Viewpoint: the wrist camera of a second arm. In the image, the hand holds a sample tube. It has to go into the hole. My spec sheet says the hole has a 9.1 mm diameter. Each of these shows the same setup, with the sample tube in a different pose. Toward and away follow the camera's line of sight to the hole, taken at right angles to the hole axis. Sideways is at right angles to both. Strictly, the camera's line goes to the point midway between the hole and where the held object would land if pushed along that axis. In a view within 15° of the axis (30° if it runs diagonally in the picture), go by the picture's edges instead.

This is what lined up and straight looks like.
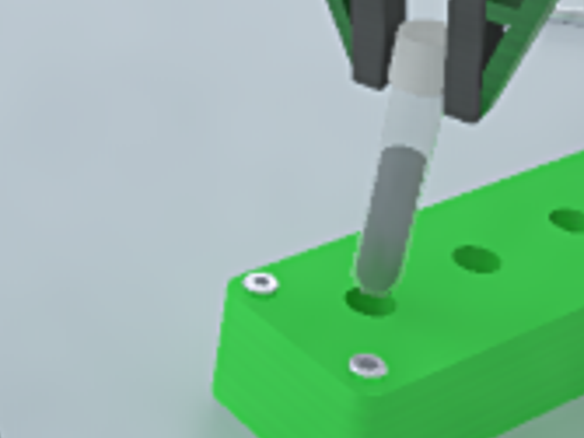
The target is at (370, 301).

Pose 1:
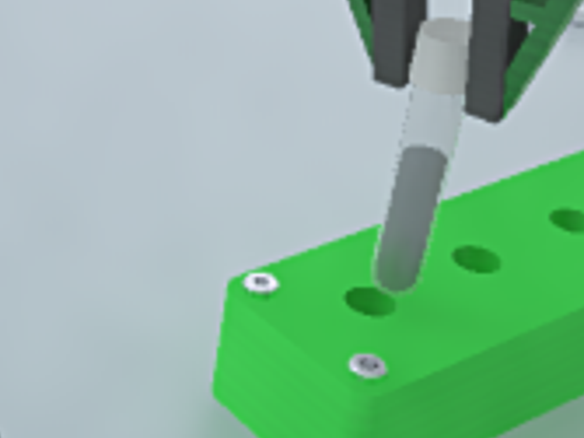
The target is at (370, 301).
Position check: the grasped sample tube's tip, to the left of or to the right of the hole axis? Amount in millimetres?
right, 3.1 mm
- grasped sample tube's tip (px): (391, 292)

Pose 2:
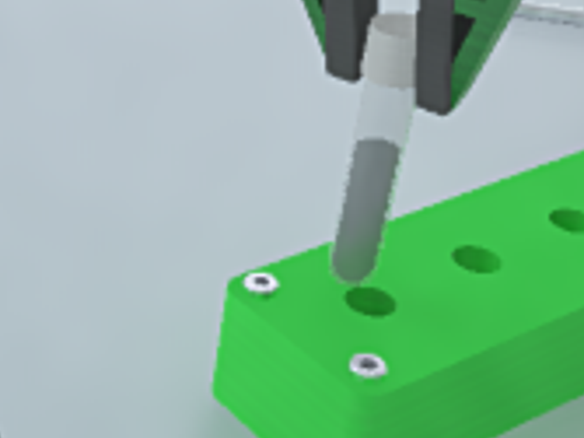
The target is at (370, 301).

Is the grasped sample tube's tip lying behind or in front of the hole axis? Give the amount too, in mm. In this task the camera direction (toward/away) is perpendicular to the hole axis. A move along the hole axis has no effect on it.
behind, 1.3 mm

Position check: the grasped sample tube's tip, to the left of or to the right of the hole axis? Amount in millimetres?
left, 4.4 mm
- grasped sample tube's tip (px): (348, 282)

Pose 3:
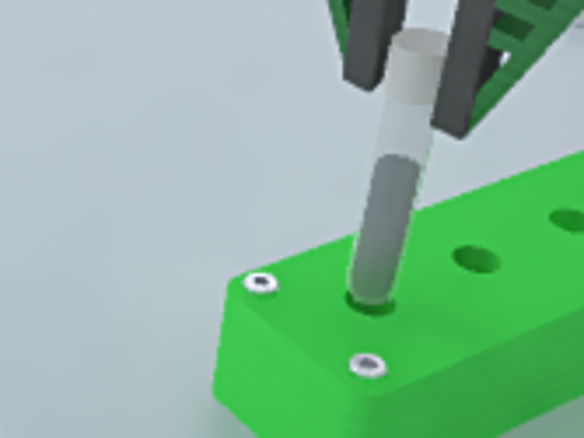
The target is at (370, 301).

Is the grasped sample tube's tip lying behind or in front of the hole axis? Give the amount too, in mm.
in front, 1.5 mm

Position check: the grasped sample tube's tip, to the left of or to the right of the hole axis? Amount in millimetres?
left, 0.6 mm
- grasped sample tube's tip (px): (367, 299)

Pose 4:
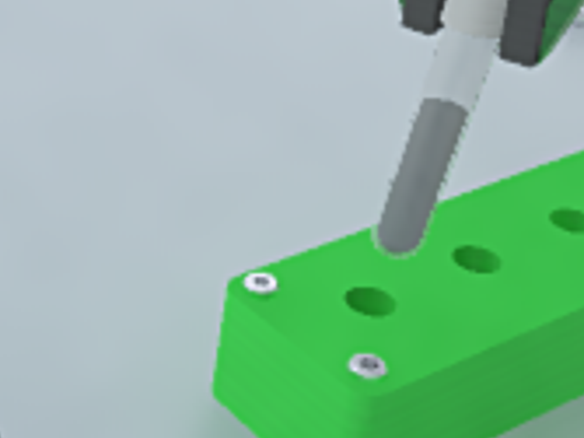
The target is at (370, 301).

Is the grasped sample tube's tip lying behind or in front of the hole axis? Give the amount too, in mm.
in front, 3.2 mm

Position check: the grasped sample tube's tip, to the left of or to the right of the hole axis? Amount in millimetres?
right, 1.6 mm
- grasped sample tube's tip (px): (391, 254)

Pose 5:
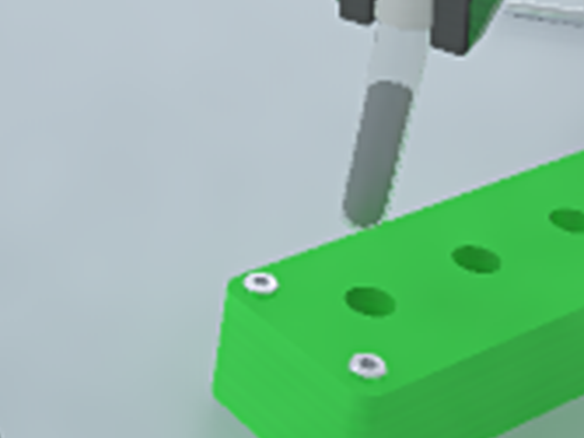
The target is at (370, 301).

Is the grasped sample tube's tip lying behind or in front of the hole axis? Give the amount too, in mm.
behind, 5.7 mm

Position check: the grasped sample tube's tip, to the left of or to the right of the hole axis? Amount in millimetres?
left, 4.6 mm
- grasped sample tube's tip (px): (359, 227)

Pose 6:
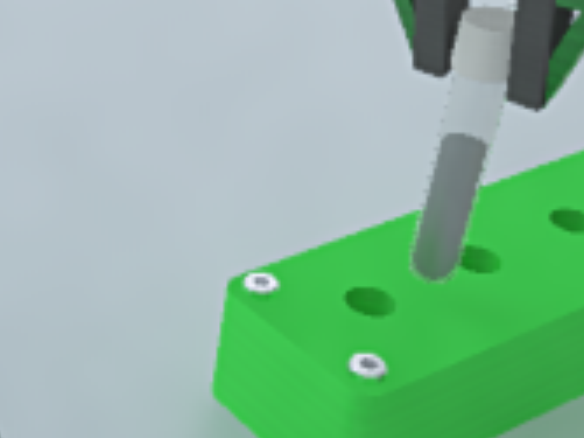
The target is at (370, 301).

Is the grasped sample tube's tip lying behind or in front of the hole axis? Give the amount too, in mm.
behind, 5.4 mm

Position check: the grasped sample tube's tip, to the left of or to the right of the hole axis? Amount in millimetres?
right, 8.7 mm
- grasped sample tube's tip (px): (428, 279)

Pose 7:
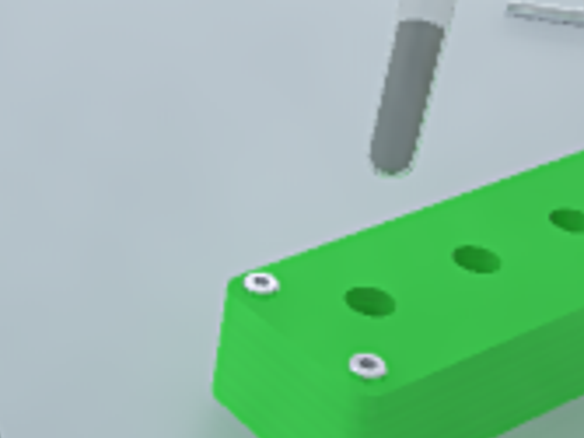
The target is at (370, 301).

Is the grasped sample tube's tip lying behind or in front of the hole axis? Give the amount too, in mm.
behind, 7.4 mm

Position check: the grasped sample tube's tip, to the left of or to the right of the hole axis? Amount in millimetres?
left, 2.1 mm
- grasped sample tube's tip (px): (386, 175)
